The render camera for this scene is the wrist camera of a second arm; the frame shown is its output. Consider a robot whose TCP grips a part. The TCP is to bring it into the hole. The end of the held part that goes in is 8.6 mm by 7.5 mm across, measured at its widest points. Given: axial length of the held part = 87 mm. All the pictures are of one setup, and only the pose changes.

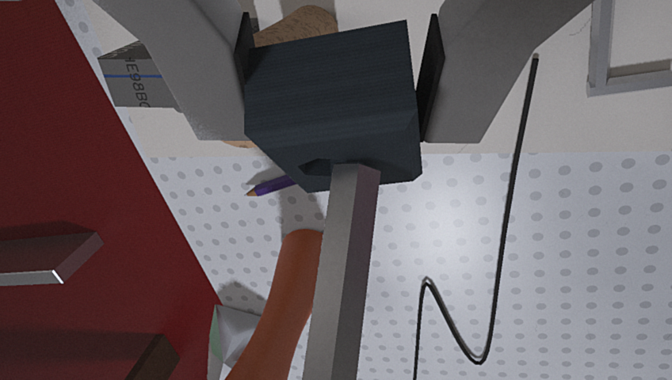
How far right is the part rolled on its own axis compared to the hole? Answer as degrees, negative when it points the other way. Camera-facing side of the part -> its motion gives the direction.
16

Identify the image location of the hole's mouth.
(324, 167)

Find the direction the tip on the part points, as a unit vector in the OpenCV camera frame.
[0.14, -0.96, 0.25]

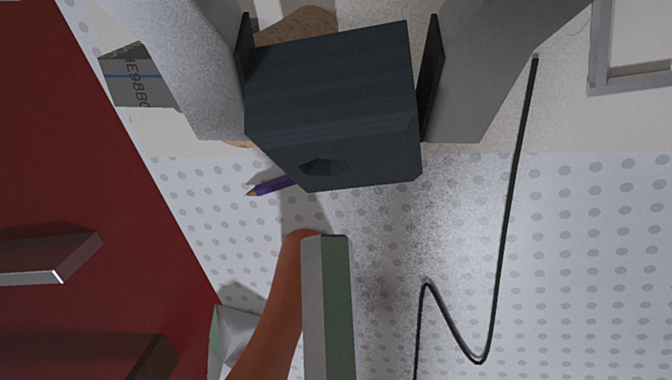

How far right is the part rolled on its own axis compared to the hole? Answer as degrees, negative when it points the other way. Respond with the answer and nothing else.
1

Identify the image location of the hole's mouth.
(324, 167)

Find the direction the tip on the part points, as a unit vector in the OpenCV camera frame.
[-0.05, -0.96, 0.29]

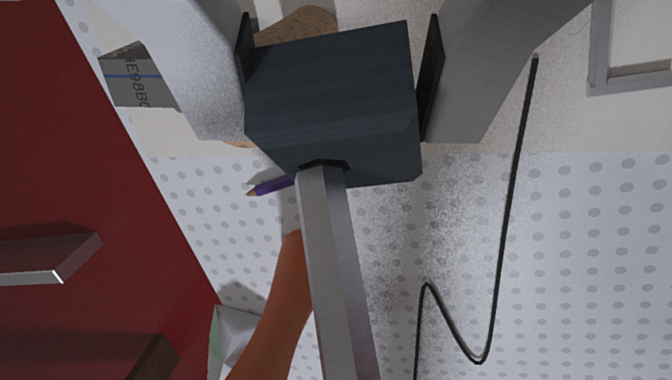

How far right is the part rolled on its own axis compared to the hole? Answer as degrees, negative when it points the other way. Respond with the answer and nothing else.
22

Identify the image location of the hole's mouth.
(324, 167)

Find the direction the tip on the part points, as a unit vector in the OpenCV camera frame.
[-0.16, -0.93, 0.31]

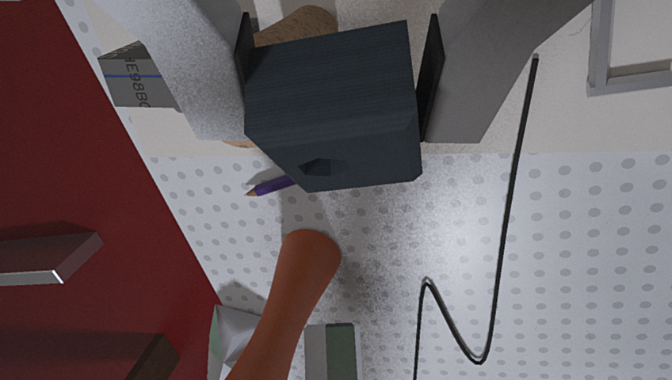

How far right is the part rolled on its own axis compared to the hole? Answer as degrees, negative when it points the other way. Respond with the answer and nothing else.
0

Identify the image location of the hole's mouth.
(324, 167)

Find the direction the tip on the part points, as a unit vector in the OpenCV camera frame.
[-0.05, -0.95, 0.30]

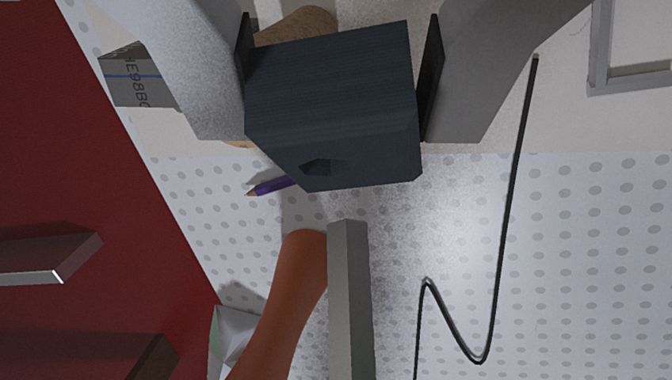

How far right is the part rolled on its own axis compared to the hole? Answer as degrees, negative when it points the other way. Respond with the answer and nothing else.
7

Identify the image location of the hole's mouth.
(324, 167)

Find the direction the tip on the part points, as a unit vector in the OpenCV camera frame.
[-0.03, -0.92, 0.39]

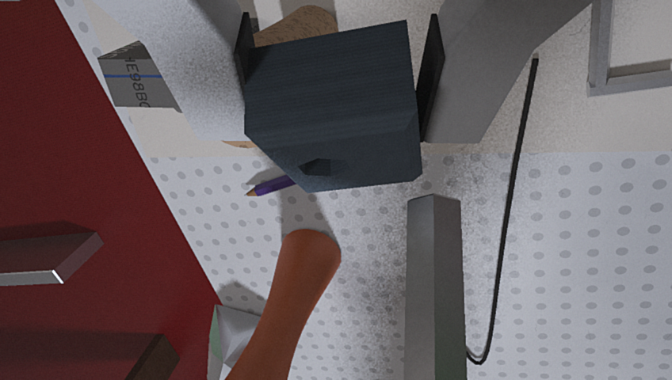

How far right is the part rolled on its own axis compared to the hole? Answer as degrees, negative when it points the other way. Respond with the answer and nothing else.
0

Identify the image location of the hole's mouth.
(324, 167)

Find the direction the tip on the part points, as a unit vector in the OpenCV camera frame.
[0.09, -0.90, 0.43]

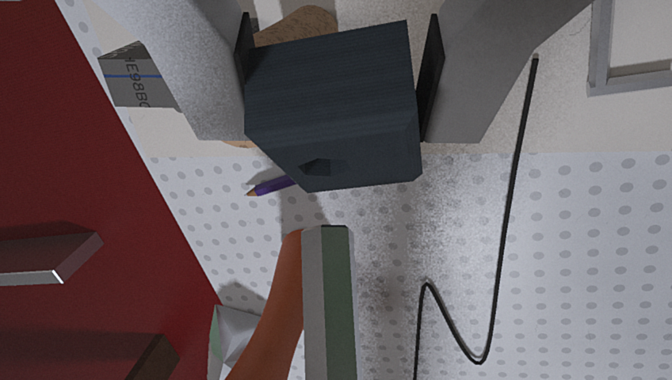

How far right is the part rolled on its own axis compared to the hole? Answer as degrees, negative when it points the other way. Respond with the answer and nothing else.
0

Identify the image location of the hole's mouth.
(324, 167)

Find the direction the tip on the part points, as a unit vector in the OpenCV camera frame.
[-0.05, -0.96, 0.29]

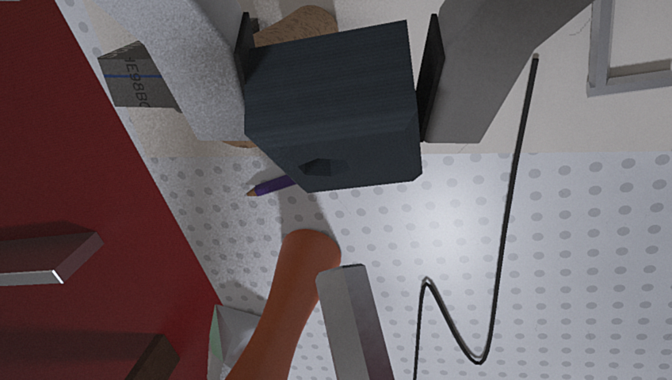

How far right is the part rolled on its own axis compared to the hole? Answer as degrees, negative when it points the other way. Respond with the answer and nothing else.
18

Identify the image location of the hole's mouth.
(324, 167)

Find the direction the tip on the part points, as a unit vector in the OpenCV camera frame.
[-0.23, -0.92, 0.32]
